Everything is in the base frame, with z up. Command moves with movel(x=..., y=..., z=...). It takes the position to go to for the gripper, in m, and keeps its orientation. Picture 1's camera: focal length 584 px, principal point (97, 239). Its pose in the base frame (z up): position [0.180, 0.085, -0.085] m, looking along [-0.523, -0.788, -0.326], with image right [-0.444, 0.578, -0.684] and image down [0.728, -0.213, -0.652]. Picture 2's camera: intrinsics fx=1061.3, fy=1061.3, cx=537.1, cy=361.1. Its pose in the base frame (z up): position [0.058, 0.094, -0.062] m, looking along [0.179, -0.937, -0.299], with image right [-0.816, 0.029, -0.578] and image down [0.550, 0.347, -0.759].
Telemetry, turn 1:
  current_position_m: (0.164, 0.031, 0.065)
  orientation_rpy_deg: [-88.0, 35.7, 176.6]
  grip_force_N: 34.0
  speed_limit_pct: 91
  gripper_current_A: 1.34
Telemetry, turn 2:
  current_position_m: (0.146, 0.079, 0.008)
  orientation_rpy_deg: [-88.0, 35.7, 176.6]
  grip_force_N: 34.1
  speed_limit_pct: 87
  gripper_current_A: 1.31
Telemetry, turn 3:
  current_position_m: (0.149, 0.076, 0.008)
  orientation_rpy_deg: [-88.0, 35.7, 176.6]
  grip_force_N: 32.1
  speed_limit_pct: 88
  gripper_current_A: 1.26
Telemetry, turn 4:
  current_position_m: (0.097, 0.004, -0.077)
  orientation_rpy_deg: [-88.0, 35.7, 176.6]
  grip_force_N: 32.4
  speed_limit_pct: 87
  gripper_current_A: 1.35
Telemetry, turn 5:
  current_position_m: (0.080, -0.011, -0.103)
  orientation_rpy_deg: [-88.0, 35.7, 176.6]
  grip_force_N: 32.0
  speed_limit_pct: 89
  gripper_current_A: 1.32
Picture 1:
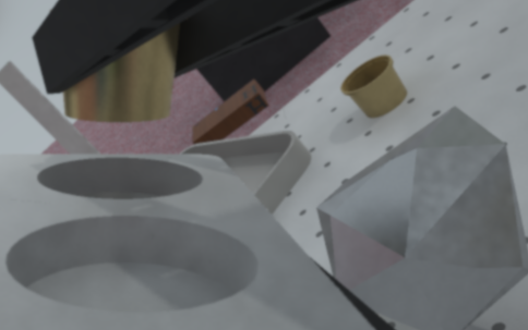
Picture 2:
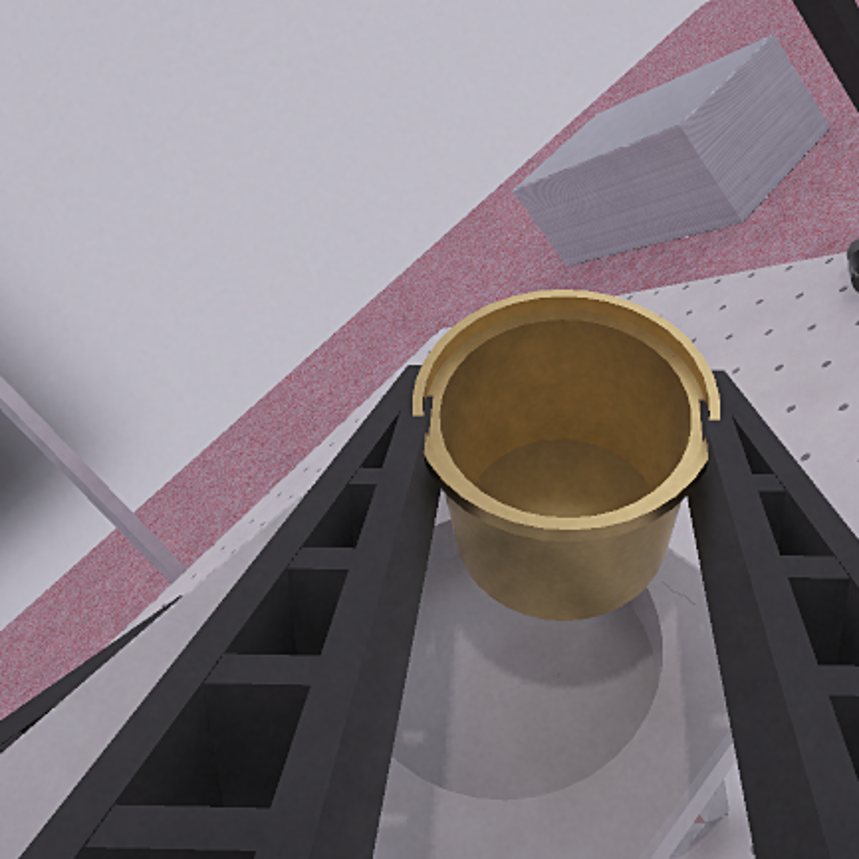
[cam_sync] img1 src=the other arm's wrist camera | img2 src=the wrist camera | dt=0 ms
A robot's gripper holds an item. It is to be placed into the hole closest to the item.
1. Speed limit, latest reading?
89%
